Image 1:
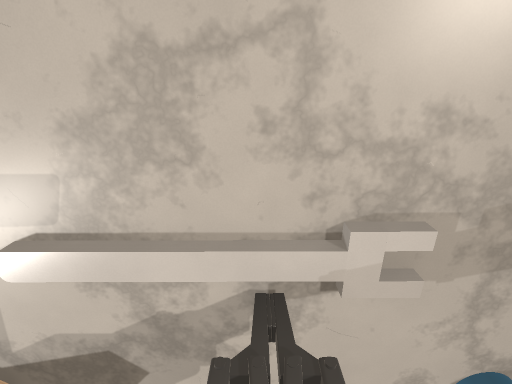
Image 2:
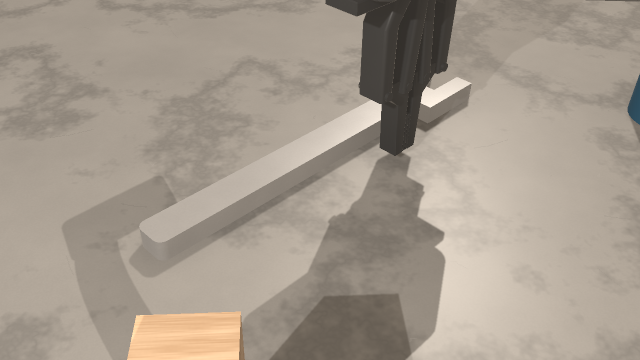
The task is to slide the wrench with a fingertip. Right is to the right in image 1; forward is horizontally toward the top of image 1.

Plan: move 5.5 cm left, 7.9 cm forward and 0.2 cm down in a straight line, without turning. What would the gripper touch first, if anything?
The wrench
